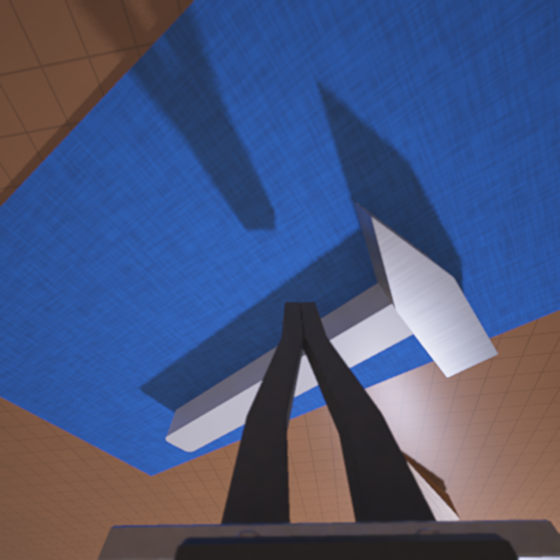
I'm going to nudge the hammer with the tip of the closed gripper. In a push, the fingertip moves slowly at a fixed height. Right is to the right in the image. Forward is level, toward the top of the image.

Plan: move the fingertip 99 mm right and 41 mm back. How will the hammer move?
It slides, and turns counterclockwise by about 15° (seen from above).

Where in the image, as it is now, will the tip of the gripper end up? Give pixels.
(456, 362)

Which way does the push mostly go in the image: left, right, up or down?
right

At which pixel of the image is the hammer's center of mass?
(406, 311)

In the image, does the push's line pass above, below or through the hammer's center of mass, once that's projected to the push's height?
Below it

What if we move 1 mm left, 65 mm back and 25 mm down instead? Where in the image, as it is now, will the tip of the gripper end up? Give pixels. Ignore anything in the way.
(293, 360)

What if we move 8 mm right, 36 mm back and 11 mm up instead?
(313, 371)
